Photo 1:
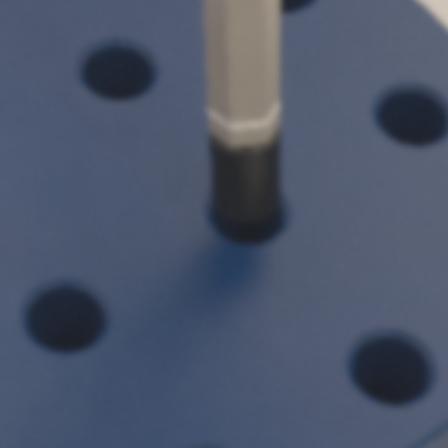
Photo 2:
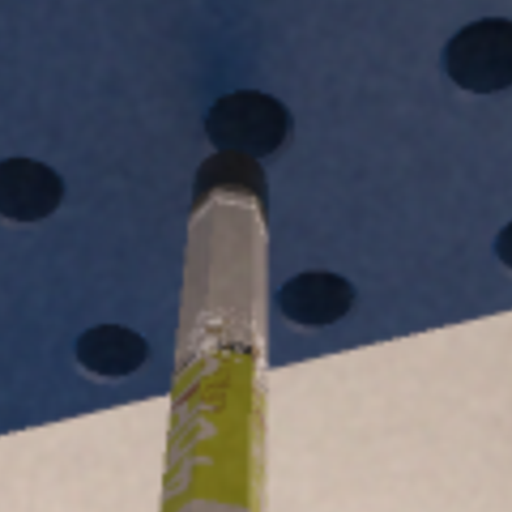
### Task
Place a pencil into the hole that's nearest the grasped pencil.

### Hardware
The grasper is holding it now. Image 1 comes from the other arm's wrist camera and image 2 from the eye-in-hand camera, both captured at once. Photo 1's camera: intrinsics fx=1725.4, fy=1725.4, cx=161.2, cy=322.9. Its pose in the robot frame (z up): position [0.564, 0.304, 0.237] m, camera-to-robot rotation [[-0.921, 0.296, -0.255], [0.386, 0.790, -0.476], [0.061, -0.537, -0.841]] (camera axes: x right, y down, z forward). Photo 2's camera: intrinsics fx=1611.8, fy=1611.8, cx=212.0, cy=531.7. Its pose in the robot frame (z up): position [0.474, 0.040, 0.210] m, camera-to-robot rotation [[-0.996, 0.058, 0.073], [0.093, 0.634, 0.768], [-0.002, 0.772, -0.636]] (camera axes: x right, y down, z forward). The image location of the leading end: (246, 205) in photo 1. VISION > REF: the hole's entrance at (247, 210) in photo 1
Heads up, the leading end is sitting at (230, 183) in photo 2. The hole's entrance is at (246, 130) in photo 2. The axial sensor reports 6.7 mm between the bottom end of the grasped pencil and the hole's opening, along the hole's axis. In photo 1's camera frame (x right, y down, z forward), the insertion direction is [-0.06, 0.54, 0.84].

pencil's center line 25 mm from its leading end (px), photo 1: (242, 59)
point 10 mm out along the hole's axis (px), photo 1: (255, 169)
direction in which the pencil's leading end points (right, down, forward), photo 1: [0.05, 0.74, 0.67]
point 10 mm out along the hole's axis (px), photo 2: (247, 177)
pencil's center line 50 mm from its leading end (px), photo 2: (221, 358)
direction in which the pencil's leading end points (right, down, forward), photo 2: [0.03, -0.56, 0.83]
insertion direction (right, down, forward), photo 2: [0.00, -0.77, 0.64]
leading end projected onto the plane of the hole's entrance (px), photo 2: (230, 151)
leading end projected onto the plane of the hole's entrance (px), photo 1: (241, 232)
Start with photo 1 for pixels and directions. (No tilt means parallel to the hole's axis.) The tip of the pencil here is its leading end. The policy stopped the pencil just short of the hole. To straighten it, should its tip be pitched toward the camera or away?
Its tip should be pitched away from the camera.
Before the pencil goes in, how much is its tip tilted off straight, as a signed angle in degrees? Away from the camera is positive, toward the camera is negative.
-14.2°
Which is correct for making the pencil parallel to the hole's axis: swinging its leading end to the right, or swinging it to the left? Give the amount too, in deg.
left, 8.8°
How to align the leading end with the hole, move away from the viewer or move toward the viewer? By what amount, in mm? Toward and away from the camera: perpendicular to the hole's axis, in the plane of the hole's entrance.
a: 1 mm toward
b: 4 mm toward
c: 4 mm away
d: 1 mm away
c
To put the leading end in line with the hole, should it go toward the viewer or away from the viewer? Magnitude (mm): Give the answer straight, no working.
away, 4 mm
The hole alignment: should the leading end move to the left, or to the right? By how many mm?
0 mm
